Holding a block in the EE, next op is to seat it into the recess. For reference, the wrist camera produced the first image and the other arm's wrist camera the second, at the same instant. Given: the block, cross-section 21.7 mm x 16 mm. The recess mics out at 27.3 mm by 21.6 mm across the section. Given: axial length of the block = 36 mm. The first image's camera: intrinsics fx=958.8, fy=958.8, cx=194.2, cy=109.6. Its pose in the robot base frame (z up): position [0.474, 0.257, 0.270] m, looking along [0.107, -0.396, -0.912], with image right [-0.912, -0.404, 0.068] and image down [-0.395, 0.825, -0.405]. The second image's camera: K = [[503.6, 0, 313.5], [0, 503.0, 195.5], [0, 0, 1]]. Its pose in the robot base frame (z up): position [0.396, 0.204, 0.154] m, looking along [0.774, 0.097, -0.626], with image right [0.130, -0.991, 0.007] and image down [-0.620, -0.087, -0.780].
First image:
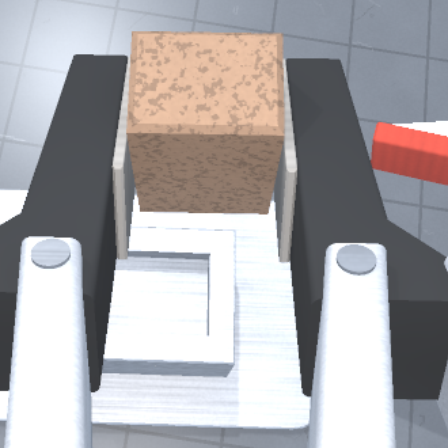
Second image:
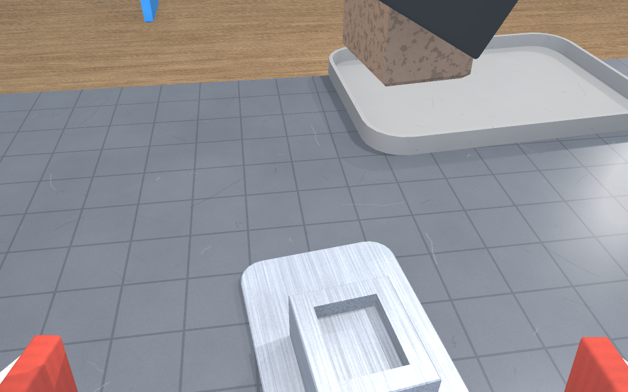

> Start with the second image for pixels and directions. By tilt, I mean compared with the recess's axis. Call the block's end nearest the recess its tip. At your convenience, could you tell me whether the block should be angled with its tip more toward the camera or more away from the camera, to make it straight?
Away
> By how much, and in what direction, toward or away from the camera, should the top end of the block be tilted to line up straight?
4.0° toward the camera
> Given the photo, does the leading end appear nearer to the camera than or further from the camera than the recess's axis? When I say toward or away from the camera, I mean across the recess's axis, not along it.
Nearer
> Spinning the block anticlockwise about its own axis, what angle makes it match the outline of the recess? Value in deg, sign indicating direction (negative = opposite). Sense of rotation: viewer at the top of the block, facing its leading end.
0.0
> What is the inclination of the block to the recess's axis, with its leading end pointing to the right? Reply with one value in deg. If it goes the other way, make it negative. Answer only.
1.2
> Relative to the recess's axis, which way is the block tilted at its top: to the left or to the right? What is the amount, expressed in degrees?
1.2 degrees left
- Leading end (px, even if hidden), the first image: (204, 171)
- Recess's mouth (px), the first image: (156, 292)
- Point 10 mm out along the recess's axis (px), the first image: (158, 282)
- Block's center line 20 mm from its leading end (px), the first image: (205, 124)
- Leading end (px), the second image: (401, 62)
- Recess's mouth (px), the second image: (359, 334)
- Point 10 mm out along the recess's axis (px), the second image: (361, 313)
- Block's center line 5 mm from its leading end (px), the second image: (403, 35)
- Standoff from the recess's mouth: 90.2 mm
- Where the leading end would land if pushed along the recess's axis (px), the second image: (366, 348)
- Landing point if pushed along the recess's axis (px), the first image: (177, 291)
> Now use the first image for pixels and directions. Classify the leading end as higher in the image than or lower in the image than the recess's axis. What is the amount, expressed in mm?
0.2 mm higher
